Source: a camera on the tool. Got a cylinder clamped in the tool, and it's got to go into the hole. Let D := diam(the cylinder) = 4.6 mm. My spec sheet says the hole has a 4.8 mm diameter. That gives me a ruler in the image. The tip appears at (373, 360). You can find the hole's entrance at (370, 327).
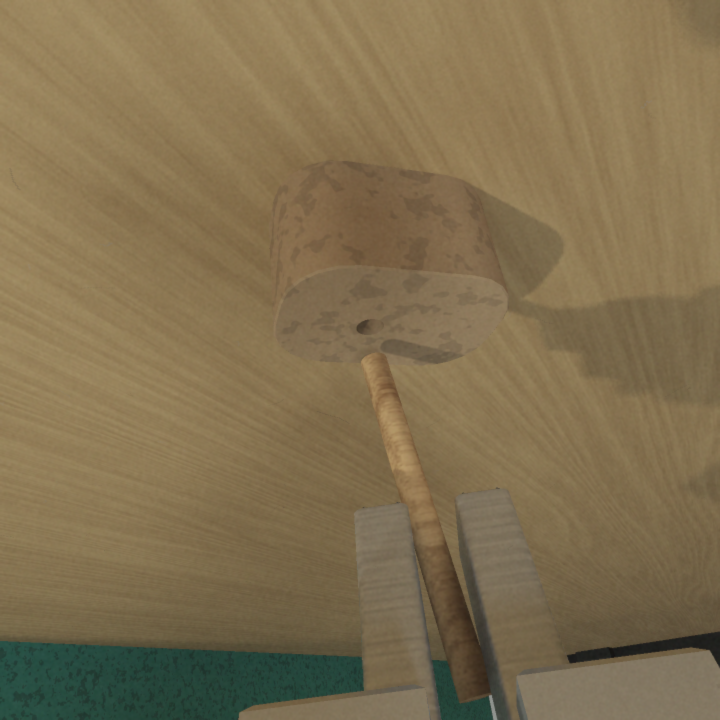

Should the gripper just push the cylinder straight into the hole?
No. Swing the cylinder's tail end 7° to the left and 5° away from the viewer, pivoting on its tip. Move the cylinder 3.8 mm toward the viewer. Then guide it straight in.

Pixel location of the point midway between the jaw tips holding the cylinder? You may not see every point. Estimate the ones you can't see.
(433, 524)

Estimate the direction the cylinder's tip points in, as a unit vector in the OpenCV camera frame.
[-0.23, -0.78, 0.58]

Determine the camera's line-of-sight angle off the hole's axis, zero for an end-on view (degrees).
56°

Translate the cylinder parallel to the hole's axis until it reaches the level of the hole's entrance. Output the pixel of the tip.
(370, 339)

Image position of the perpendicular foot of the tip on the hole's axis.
(373, 349)
